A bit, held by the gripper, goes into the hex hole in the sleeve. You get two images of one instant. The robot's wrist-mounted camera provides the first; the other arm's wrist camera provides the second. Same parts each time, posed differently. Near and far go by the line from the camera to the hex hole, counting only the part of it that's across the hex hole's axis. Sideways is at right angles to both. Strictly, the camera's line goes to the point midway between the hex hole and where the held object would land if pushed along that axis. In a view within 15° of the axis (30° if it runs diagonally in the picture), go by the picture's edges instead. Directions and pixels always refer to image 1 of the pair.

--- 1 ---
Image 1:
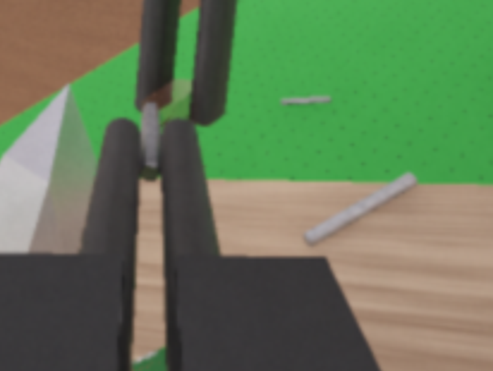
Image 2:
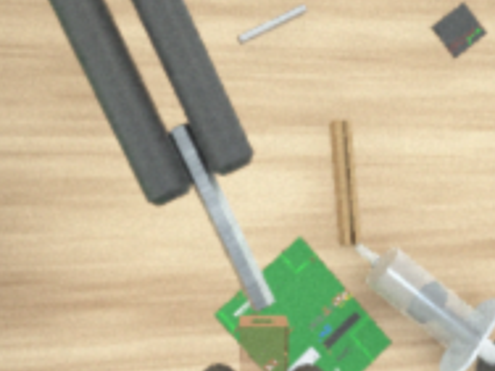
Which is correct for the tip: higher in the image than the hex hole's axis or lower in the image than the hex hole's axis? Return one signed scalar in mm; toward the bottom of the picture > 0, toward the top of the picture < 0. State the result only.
-2.6
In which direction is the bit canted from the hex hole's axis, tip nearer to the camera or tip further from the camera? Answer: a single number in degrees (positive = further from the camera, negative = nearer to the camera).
18
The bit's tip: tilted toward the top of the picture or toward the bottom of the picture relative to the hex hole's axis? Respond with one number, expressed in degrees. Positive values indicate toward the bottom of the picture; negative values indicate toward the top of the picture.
-17
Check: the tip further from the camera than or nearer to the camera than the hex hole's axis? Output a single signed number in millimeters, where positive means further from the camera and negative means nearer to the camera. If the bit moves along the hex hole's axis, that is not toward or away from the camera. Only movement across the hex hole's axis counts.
-2.3

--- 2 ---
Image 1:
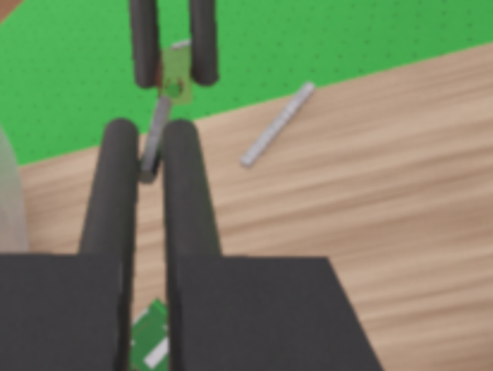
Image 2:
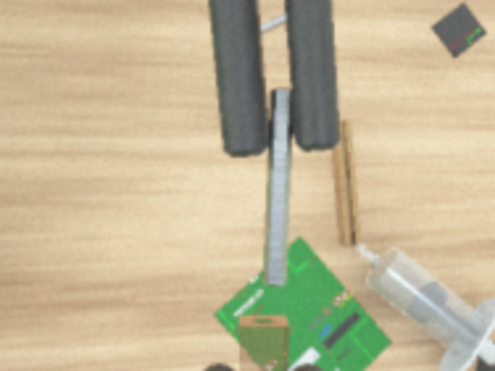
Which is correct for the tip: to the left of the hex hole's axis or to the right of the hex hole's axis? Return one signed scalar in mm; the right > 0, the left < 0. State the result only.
-1.9
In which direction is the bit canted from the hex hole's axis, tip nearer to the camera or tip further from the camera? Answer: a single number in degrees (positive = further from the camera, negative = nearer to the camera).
-1
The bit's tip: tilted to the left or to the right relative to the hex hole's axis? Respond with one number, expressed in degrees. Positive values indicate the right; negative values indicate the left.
2
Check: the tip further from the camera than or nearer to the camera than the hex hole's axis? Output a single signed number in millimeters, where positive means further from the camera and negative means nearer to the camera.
0.5

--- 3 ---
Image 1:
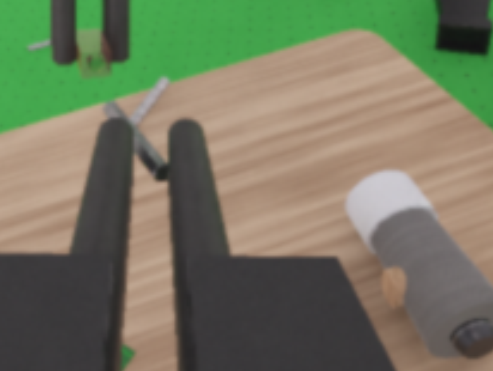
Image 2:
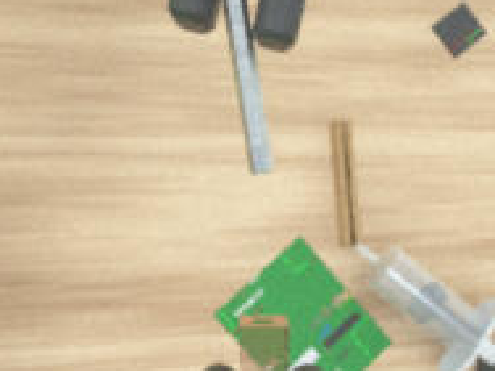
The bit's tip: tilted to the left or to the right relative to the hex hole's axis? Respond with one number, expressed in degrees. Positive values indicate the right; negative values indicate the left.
-9
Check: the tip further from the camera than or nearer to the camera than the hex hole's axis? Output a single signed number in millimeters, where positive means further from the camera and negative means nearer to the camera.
1.9
